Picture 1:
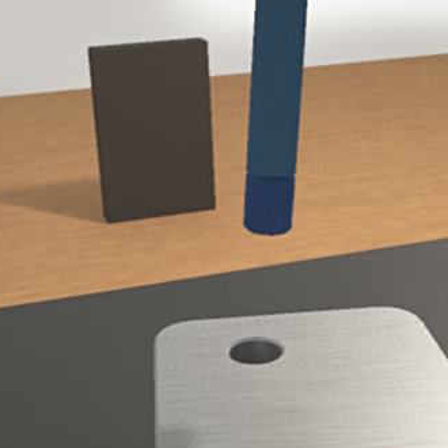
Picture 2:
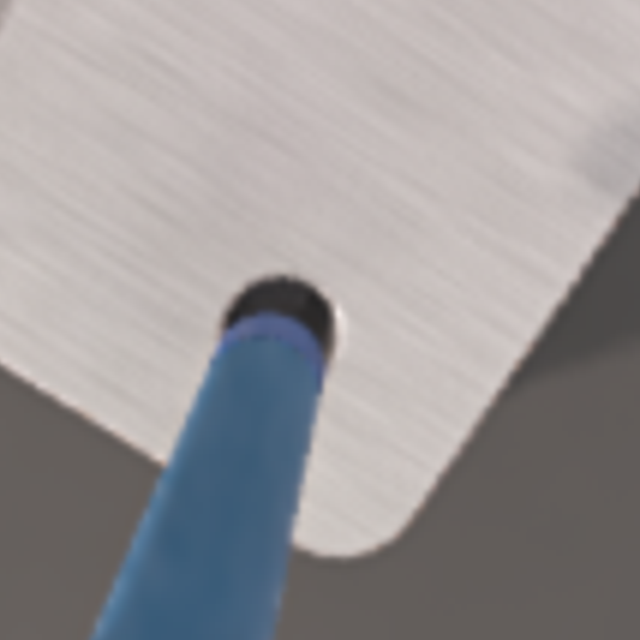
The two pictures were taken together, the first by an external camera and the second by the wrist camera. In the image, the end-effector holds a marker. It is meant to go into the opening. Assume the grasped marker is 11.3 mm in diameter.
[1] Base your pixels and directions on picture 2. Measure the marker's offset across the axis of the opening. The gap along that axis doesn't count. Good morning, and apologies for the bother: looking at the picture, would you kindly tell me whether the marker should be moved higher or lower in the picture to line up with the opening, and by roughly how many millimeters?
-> Lower, by 2.4 mm

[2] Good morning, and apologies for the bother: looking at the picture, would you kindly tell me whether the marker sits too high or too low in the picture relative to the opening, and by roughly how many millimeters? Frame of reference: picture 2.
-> Too high, by 2.4 mm

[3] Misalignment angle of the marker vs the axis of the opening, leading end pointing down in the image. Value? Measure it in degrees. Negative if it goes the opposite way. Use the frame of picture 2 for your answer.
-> 0

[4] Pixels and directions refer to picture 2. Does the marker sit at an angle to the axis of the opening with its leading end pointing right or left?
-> right

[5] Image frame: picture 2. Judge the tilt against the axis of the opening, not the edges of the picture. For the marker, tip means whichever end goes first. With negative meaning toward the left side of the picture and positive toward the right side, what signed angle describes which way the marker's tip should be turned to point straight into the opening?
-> -6°

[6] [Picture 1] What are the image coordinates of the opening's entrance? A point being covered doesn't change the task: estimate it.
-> [255, 350]

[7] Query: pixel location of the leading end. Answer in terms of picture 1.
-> [267, 229]

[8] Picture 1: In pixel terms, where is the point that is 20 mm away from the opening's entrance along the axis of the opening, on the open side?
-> [252, 274]

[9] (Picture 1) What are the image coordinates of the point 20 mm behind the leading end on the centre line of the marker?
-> [272, 143]

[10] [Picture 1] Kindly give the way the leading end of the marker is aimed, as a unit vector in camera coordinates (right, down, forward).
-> [-0.04, 0.95, 0.30]

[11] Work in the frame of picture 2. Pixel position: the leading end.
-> [268, 369]

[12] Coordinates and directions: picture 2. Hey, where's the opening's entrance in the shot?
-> [281, 335]

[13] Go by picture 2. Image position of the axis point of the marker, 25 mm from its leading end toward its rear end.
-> [252, 421]

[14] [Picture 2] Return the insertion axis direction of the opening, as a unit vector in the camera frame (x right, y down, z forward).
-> [0.00, -0.34, 0.94]

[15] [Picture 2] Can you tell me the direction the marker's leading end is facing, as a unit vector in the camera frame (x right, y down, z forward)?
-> [0.10, -0.33, 0.94]

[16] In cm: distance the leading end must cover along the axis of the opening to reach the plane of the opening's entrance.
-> 3.11 cm

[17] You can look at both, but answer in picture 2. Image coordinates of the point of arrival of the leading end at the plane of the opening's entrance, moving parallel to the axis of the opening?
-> [256, 313]

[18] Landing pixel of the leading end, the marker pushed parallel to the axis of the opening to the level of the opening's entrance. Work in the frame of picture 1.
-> [270, 350]

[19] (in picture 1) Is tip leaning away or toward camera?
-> toward
